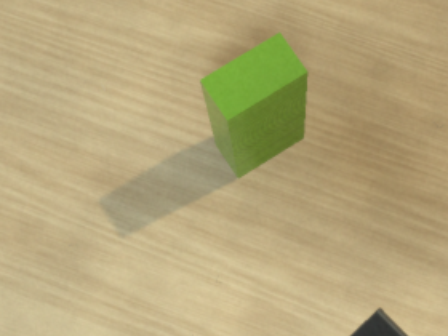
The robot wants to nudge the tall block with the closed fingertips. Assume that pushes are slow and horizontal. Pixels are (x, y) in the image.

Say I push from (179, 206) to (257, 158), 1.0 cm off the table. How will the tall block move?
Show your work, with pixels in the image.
In the image, it goes mostly right.
The center of mass is at (257, 112). Projected to the push's height, it's at (259, 136).
The push's line passes below the center of mass.
Pushing right, below the center of mass, turns it counterclockwise.
Answer: It slides, and turns counterclockwise by about 20° (seen from above).
